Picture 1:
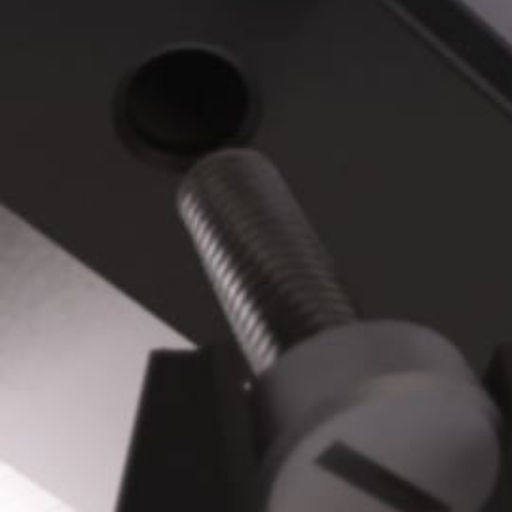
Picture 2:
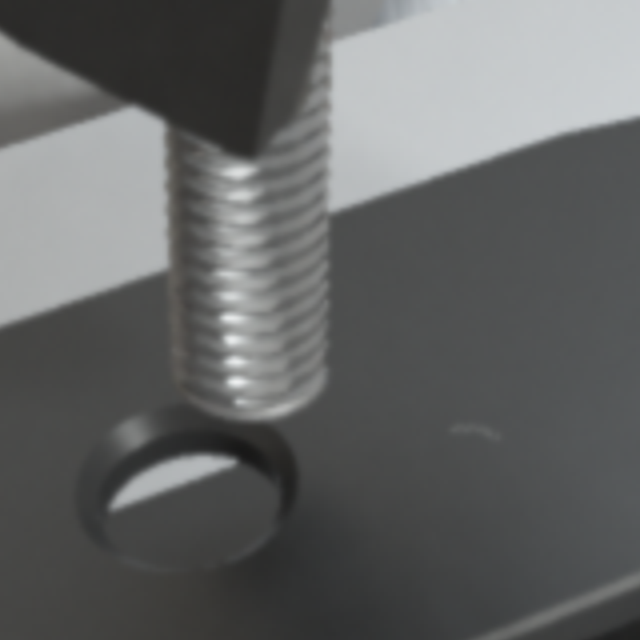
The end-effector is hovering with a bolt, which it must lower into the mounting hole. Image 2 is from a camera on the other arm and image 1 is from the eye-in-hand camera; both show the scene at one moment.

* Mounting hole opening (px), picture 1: (187, 109)
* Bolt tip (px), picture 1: (226, 191)
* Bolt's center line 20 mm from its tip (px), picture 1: (316, 357)
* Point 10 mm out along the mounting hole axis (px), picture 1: (193, 178)
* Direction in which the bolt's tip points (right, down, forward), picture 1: [-0.16, -0.55, 0.82]
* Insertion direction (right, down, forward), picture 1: [0.06, -0.56, 0.83]
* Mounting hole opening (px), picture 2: (187, 485)
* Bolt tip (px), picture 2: (249, 377)
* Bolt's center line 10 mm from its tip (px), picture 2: (248, 211)
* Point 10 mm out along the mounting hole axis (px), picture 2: (161, 355)
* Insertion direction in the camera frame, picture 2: [-0.02, 0.65, 0.76]
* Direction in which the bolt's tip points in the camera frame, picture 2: [-0.10, 0.78, 0.62]
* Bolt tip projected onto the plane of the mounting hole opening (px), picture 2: (263, 464)
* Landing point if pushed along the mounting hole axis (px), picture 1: (220, 144)

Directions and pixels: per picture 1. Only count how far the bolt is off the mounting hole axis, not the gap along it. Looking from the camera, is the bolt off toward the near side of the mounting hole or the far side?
Far side

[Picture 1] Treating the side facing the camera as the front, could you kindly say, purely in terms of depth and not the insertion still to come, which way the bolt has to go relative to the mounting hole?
Toward the front

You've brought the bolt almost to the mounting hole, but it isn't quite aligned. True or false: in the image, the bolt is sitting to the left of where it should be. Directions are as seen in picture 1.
False

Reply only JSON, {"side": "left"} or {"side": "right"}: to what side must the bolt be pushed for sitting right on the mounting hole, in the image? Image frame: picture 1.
{"side": "left"}

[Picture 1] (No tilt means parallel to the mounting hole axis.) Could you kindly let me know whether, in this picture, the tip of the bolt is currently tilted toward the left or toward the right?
The tip is tilted toward the left.

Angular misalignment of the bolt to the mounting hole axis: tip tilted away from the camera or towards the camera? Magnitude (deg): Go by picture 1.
2° towards
